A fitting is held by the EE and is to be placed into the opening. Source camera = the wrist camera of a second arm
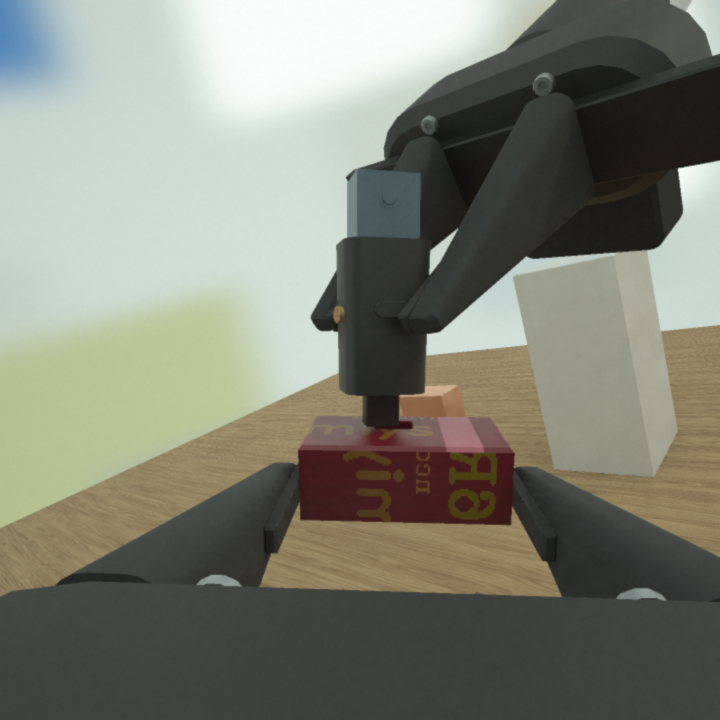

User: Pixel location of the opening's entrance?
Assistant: [393, 424]
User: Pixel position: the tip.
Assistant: [380, 424]
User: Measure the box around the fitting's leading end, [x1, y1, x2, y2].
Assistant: [361, 421, 399, 427]
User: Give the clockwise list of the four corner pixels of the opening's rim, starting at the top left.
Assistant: [375, 420], [411, 421], [412, 429], [374, 428]
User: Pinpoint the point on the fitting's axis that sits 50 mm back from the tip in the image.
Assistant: [382, 193]
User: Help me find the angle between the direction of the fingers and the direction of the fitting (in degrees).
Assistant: 49 deg
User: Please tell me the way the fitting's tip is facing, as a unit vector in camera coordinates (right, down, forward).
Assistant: [-0.01, 1.00, 0.07]
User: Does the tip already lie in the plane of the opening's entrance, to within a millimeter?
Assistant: yes
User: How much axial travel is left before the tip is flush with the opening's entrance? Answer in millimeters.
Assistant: 1 mm
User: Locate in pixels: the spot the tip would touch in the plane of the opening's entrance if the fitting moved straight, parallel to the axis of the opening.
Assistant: [380, 428]
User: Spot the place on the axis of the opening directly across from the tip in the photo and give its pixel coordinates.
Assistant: [393, 420]
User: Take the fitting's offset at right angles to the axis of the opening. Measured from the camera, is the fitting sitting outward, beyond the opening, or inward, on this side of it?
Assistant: Inward
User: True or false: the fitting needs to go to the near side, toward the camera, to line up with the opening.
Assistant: False
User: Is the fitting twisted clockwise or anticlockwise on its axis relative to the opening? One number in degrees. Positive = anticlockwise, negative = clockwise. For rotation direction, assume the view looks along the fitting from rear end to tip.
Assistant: 16
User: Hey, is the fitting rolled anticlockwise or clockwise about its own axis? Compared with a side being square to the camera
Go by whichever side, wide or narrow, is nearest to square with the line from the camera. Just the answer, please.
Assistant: anticlockwise
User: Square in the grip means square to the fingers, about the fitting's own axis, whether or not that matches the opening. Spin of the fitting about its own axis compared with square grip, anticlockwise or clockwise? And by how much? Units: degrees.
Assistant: clockwise, 32 deg
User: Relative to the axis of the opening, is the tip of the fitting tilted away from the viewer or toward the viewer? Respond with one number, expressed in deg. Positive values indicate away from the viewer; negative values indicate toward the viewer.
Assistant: -6
